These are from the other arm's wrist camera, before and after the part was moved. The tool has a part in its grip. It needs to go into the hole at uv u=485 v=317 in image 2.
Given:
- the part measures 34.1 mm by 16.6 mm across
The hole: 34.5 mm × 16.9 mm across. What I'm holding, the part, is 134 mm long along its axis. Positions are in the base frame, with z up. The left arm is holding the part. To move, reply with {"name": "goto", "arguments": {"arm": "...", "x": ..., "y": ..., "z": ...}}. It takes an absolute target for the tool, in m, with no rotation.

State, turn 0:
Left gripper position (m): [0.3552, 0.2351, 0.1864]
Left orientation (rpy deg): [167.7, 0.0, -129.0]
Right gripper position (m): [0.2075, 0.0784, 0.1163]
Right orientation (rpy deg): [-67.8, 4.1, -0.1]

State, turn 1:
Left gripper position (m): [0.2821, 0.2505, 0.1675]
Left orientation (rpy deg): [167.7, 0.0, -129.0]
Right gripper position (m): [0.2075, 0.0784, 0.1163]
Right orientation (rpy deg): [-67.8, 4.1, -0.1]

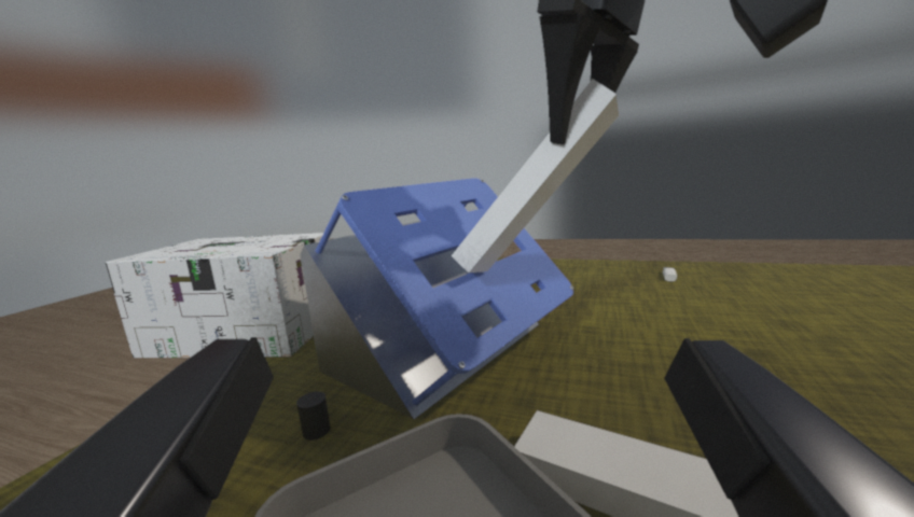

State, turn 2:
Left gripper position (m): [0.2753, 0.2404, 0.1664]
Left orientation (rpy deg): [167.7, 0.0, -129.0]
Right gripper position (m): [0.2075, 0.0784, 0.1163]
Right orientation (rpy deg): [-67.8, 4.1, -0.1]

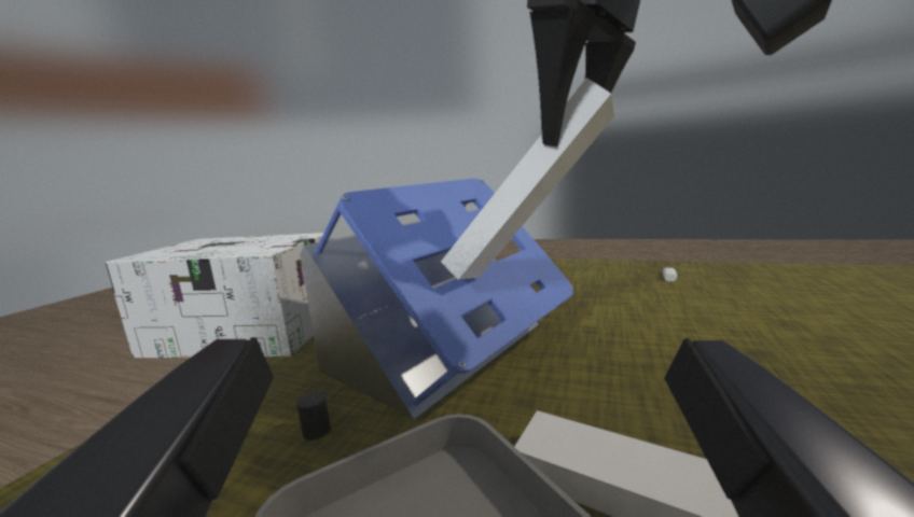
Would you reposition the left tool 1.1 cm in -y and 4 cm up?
{"name": "goto", "arguments": {"arm": "left", "x": 0.2753, "y": 0.2294, "z": 0.2064}}
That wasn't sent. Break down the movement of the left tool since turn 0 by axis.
[-0.0799, 0.0053, -0.0200]
